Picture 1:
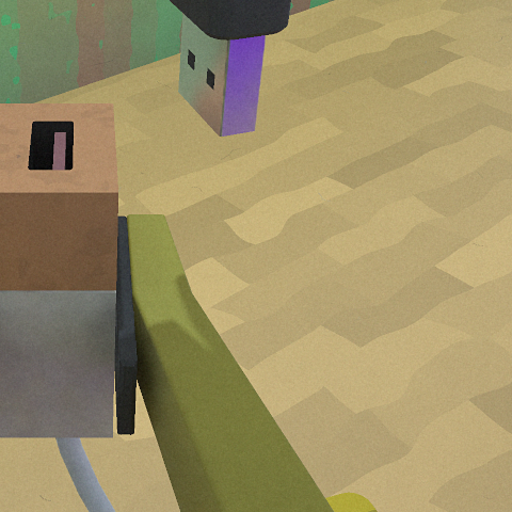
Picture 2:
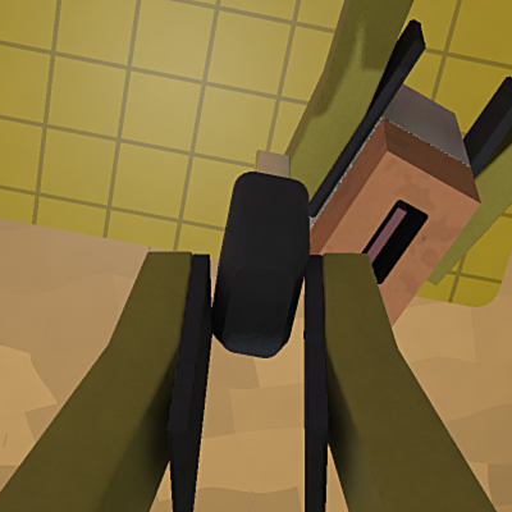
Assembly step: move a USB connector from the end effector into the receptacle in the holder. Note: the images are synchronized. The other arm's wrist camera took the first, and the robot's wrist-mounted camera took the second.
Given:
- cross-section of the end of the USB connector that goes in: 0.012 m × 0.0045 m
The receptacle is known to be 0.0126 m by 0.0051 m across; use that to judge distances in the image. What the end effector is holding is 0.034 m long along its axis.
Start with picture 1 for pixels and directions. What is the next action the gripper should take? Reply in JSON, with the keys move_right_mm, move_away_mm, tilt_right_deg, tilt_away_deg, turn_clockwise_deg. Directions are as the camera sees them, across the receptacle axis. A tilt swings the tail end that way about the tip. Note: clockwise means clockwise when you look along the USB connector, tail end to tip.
{"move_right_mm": -18.9, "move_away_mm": -2.0, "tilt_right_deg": 0, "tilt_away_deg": 2, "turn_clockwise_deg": 18}
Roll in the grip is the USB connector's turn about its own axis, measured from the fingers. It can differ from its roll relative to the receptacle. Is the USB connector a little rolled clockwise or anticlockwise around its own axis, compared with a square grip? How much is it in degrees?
Clockwise, 11 degrees
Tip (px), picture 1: [215, 112]
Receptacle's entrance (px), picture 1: [51, 144]
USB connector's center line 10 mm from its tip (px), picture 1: [222, 29]
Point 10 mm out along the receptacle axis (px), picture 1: [50, 63]
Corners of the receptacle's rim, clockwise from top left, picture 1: [32, 120], [73, 120], [72, 170], [27, 170]
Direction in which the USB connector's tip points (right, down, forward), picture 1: [0.00, 0.80, 0.59]
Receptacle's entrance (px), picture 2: [389, 243]
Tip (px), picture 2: [265, 194]
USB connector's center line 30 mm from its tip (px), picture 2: [258, 295]
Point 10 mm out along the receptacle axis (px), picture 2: [393, 276]
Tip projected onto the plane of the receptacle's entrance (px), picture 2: [266, 183]
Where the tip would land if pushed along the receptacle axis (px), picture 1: [213, 140]
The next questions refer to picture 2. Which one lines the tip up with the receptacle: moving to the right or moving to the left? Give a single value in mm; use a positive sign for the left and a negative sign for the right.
-17
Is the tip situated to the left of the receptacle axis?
Yes
